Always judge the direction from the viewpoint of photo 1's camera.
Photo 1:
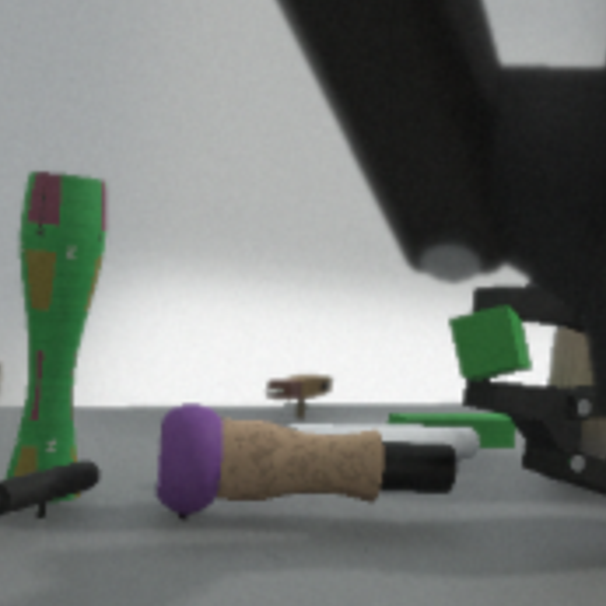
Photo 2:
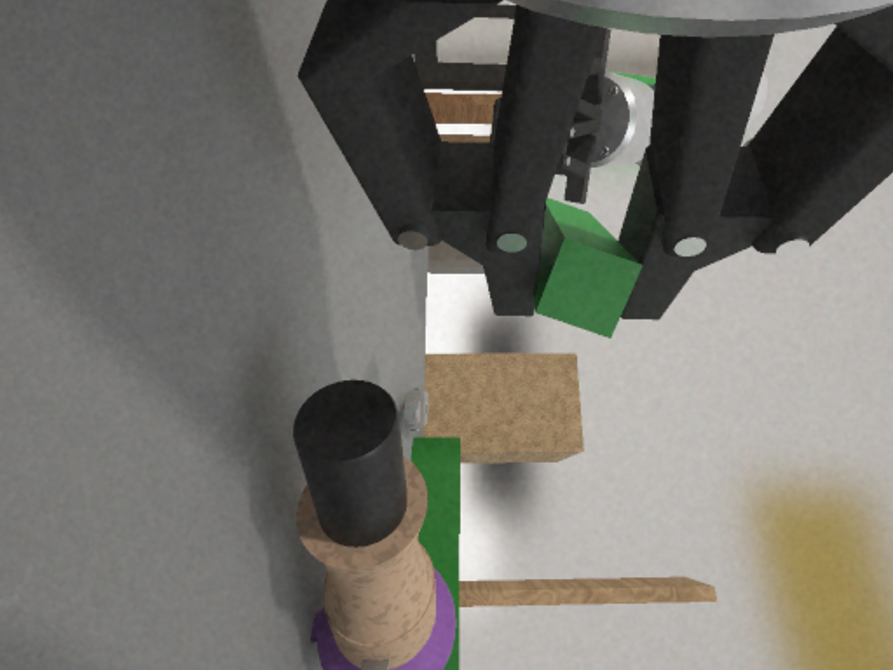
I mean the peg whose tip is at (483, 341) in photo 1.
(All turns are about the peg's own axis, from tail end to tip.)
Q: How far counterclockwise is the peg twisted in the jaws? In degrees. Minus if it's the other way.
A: 18.2

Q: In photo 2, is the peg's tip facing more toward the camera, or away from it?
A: away

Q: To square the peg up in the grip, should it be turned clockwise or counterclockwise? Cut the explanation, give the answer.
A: clockwise
